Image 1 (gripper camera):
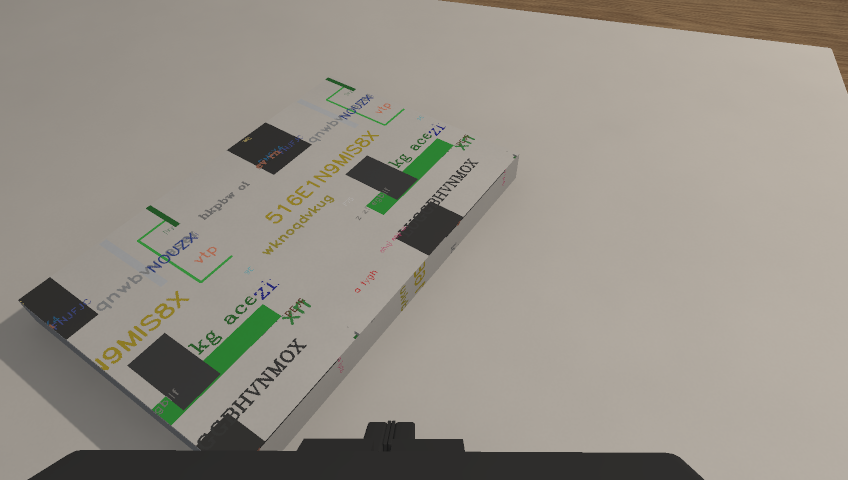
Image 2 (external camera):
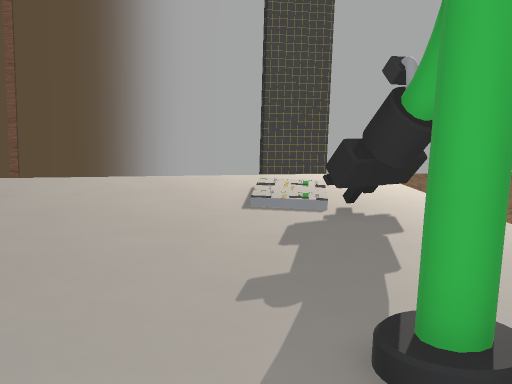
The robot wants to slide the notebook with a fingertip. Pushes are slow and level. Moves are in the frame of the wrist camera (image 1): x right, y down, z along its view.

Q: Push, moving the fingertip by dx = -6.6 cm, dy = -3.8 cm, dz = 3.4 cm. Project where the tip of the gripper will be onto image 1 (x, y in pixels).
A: (193, 288)

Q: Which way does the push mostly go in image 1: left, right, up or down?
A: left

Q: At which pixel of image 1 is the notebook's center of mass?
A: (299, 231)

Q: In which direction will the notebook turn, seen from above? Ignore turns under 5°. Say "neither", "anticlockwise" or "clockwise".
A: clockwise
